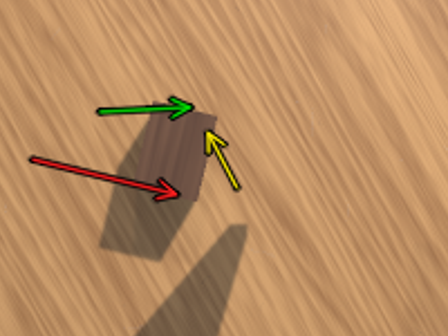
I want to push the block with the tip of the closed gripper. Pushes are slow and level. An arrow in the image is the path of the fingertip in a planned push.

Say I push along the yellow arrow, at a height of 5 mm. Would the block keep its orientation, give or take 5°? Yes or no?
No
